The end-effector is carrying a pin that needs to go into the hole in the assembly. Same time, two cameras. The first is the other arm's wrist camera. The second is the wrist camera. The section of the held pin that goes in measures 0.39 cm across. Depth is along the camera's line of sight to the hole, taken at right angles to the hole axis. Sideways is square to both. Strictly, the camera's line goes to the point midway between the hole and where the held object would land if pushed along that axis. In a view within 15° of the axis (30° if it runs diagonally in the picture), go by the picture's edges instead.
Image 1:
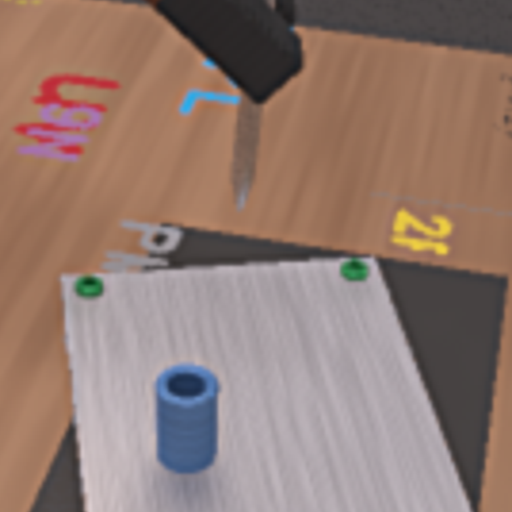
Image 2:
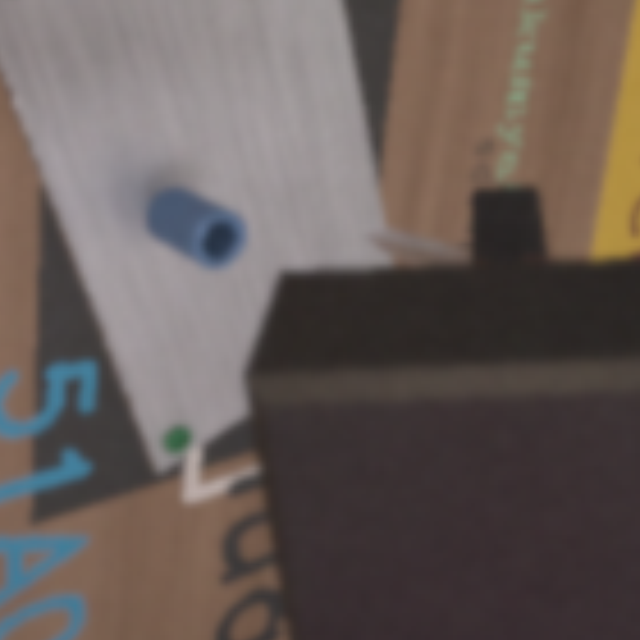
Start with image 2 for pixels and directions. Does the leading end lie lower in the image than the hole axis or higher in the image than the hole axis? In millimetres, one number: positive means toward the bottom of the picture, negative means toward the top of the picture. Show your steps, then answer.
Leading end at (362, 234), hole at (221, 240)
Gap along the axis ≈ 28.5 mm
Pushed straight in, it lands at (255, 186)
Its miss has a component of 64.2 px toward the top of the picture
Scale that way ≈ 5.89 px/mm
Offset = 64.2 / 5.89 = 10.9 mm
So: -10.9
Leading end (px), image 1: (239, 211)
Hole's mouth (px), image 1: (187, 382)
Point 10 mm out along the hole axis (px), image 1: (187, 334)
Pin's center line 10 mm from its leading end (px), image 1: (245, 152)
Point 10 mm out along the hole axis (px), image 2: (255, 259)
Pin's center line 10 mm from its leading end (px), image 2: (409, 247)
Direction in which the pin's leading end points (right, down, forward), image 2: [-0.77, -0.17, 0.61]
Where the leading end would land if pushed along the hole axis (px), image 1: (233, 354)

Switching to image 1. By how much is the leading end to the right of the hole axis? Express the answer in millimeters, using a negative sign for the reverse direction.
7.7

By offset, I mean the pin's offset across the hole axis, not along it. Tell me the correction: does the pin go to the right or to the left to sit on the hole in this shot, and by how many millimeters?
To the left, 7.7 millimeters
